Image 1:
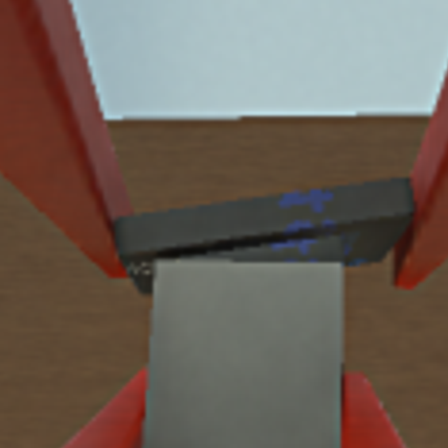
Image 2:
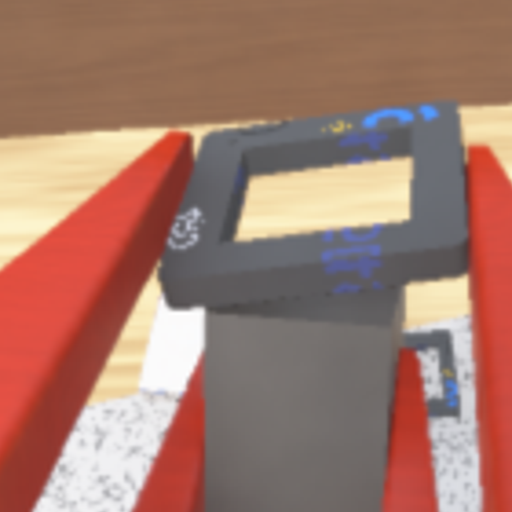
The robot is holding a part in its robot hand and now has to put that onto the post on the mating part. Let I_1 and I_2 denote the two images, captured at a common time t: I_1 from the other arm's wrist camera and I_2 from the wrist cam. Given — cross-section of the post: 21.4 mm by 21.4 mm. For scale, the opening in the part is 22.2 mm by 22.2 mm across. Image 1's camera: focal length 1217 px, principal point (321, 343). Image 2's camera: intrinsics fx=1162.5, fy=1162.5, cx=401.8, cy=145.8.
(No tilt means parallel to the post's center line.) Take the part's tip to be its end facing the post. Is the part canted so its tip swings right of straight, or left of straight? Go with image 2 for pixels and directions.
Right
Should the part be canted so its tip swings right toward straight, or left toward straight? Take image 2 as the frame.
Left
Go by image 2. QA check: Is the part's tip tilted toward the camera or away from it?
The tip is tilted 12° away from the camera.
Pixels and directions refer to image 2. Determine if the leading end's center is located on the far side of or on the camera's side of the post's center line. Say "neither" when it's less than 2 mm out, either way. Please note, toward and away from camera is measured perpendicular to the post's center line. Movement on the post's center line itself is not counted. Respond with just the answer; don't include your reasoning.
far side
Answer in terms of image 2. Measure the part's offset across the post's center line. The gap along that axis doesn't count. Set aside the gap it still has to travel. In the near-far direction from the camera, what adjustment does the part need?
Move it nearer the camera.
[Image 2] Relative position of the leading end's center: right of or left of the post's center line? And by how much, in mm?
2 mm right
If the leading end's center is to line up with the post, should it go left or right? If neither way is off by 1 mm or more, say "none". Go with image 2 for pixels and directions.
left
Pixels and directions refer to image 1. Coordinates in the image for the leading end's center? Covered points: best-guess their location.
(265, 260)
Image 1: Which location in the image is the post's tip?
(255, 294)
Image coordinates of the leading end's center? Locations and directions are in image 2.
(327, 212)
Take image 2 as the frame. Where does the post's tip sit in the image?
(312, 282)
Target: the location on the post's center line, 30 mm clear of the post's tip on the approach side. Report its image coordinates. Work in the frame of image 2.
(318, 37)
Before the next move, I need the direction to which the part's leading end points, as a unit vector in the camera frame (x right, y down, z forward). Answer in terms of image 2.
[0.15, 0.86, 0.48]
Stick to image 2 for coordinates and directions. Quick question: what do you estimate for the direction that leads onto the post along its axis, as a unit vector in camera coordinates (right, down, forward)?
[-0.04, 0.96, 0.29]
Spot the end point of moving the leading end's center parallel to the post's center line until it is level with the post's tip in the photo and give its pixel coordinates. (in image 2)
(326, 263)
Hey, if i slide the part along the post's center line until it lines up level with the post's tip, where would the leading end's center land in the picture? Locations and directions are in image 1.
(263, 311)
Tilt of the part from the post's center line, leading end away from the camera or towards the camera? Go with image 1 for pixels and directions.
away
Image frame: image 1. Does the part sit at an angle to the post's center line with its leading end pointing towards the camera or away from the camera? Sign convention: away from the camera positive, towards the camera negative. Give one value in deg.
13
